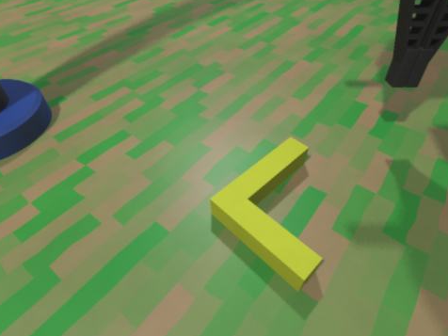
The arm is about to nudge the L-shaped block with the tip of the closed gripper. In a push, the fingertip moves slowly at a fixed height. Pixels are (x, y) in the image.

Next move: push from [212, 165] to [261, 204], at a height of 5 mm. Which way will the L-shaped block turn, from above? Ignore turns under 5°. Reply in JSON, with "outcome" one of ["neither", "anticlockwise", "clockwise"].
{"outcome": "neither"}
